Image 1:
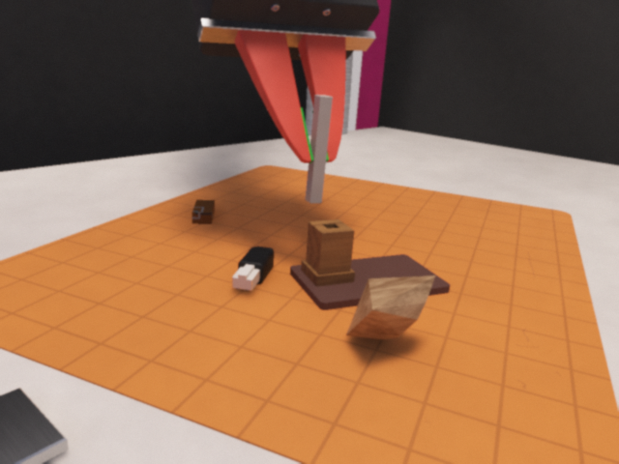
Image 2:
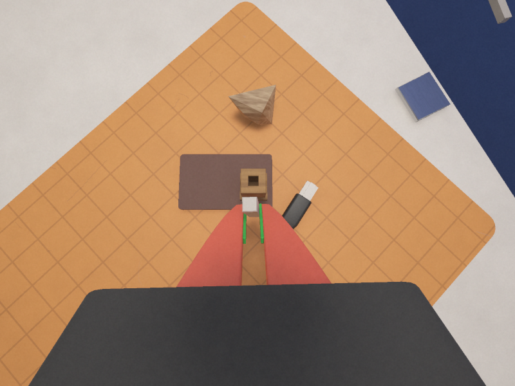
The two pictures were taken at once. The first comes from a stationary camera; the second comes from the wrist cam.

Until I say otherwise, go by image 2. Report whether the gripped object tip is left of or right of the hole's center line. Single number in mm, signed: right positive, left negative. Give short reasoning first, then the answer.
Leading end at [254, 211], hole at [253, 180]
Gap along the axis ≈ 7.0 mm
Pushed straight in, it lands at [254, 212]
Its miss has a component of 1.5 px right
Scale that way ≈ 1.27 px/mm
Offset = 1.5 / 1.27 = 1.2 mm
Final answer: 1.2
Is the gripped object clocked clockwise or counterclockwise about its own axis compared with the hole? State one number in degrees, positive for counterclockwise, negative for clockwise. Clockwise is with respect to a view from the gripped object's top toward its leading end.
1
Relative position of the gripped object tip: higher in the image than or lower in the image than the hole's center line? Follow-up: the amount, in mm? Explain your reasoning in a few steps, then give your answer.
Leading end at [254, 211], hole at [253, 180]
Gap along the axis ≈ 7.0 mm
Pushed straight in, it lands at [254, 212]
Its miss has a component of 31.9 px down in the image
Scale that way ≈ 1.26 px/mm
Offset = 31.9 / 1.26 = 25.3 mm
Final answer: 25.3 mm lower
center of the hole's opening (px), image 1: [331, 225]
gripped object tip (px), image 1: [313, 201]
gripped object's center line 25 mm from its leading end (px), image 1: [317, 161]
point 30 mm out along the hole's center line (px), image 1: [335, 175]
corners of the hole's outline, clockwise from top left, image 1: [321, 223], [334, 223], [340, 227], [327, 228]
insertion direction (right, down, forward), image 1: [-0.06, 0.94, 0.33]
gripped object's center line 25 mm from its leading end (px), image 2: [253, 209]
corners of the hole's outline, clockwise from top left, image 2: [248, 175], [258, 175], [258, 185], [248, 185]
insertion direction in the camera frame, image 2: [-0.01, 0.15, 0.99]
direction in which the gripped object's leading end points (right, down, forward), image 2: [0.03, 0.13, 0.99]
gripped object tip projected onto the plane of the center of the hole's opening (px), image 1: [312, 212]
